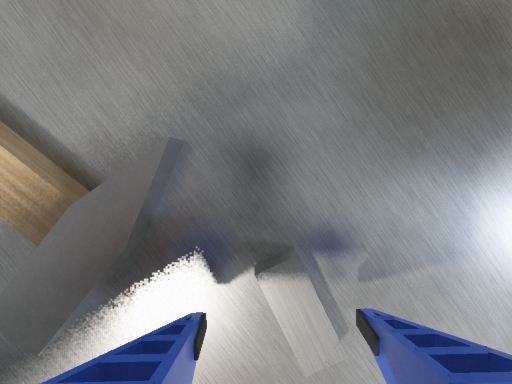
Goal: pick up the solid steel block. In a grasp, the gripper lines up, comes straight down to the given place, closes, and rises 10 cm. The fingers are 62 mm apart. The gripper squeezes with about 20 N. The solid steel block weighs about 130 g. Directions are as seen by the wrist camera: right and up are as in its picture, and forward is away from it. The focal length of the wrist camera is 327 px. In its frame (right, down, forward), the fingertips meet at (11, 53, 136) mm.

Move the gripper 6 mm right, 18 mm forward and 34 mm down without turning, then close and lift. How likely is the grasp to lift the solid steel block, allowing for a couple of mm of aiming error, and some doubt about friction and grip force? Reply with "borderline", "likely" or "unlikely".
unlikely

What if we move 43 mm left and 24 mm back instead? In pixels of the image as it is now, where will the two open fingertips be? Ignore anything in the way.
(69, 348) and (251, 343)

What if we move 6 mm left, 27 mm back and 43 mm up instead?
(177, 224) and (362, 220)

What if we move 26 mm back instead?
(195, 350) and (379, 346)

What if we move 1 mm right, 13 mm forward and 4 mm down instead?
(212, 317) and (348, 313)
